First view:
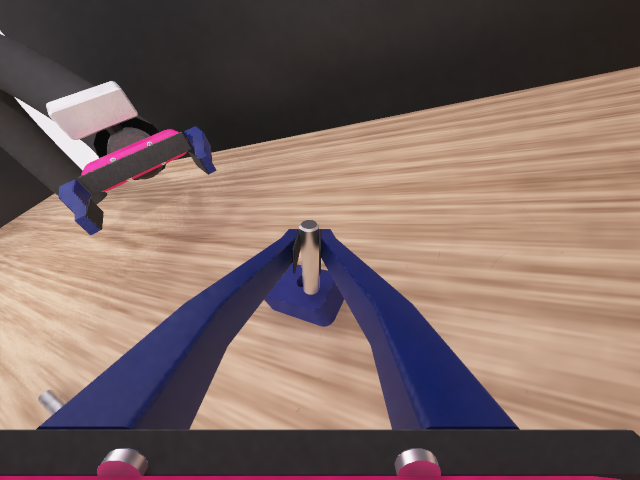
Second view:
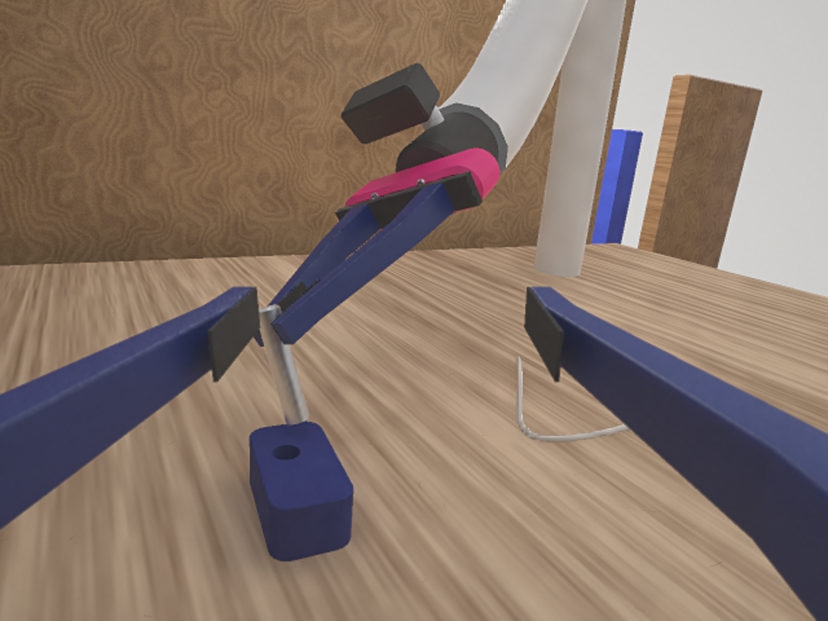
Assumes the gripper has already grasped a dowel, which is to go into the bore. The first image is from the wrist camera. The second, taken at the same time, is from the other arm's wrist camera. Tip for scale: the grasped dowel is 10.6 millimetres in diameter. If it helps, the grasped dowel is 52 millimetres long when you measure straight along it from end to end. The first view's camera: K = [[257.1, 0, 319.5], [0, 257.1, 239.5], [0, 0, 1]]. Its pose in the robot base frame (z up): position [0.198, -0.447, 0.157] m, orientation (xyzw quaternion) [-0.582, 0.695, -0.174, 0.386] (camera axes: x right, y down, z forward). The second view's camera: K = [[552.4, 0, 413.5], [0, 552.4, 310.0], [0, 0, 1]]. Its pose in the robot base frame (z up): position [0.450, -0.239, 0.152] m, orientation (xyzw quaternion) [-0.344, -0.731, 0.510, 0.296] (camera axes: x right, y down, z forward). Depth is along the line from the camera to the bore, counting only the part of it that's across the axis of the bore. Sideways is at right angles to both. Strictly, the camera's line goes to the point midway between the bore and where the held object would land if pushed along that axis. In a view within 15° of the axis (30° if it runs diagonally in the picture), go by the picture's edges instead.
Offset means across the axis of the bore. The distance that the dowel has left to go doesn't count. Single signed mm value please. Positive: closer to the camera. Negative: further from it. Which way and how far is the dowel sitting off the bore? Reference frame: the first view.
15.6
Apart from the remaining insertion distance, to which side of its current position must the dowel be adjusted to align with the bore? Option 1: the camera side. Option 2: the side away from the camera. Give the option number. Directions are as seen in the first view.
2
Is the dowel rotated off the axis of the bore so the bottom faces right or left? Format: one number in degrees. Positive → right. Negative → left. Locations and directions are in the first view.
-19.1
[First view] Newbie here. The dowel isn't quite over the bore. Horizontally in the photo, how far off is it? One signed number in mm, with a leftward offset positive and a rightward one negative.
-1.0 mm
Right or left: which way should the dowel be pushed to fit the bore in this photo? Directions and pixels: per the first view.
It should be pushed to the left.
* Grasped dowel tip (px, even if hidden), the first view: (311, 289)
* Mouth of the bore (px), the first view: (304, 280)
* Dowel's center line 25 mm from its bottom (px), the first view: (310, 261)
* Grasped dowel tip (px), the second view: (298, 422)
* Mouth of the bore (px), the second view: (286, 452)
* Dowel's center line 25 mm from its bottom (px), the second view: (283, 368)
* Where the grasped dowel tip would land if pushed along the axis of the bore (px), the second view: (298, 433)
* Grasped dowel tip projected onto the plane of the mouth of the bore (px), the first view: (314, 293)
